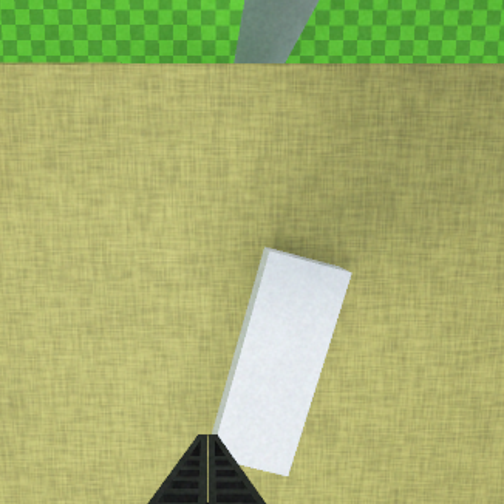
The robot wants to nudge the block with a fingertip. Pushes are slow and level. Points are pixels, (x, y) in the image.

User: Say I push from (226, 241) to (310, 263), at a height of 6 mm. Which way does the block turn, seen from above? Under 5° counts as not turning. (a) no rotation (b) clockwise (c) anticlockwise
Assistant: b
